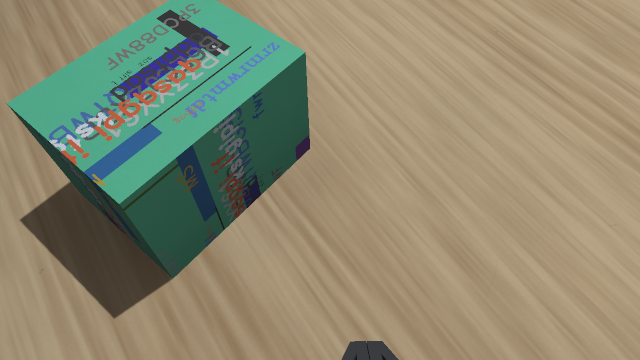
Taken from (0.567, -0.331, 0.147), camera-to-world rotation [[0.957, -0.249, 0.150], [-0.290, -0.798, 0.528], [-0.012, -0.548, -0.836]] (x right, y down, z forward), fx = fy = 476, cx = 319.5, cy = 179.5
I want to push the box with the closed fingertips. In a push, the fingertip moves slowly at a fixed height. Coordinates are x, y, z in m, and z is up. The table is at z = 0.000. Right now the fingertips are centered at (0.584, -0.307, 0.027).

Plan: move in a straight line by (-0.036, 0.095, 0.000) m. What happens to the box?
It slides along with almost no turn.
